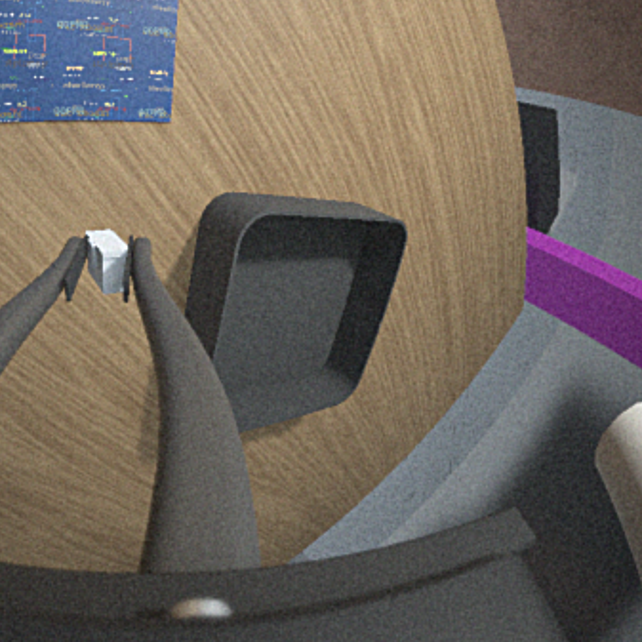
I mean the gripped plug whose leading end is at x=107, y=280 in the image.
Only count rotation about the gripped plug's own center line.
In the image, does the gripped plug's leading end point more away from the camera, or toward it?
Away
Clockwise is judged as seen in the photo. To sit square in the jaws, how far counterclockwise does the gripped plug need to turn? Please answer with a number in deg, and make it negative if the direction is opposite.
-21
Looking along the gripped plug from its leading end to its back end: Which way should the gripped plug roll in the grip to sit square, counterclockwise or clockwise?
Counterclockwise
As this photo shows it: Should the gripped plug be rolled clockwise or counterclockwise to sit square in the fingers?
Clockwise
